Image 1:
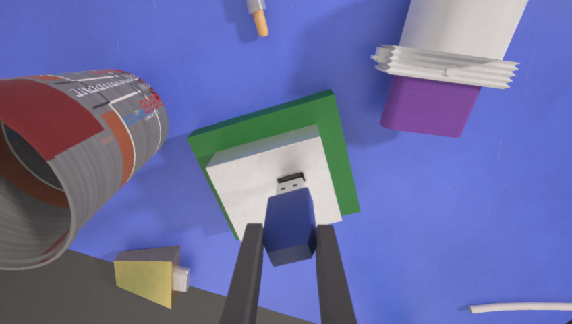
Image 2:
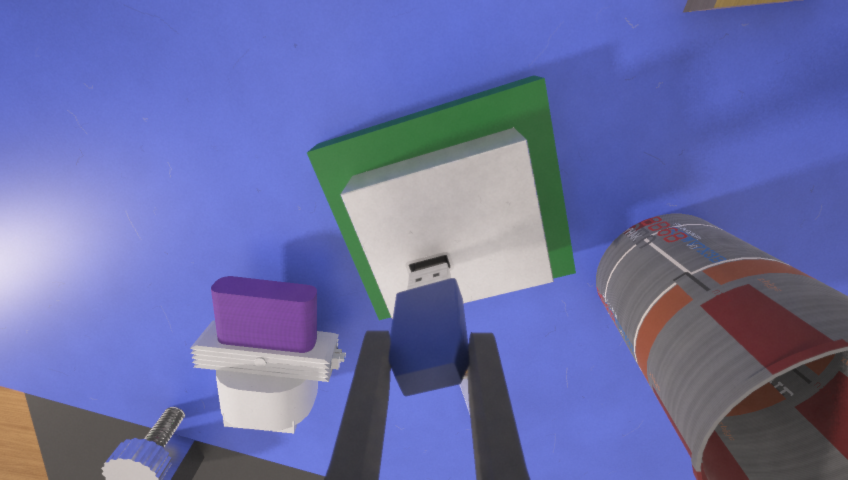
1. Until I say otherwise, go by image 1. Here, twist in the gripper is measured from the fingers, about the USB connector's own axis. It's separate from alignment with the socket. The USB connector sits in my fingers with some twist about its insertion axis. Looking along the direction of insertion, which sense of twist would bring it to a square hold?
Clockwise
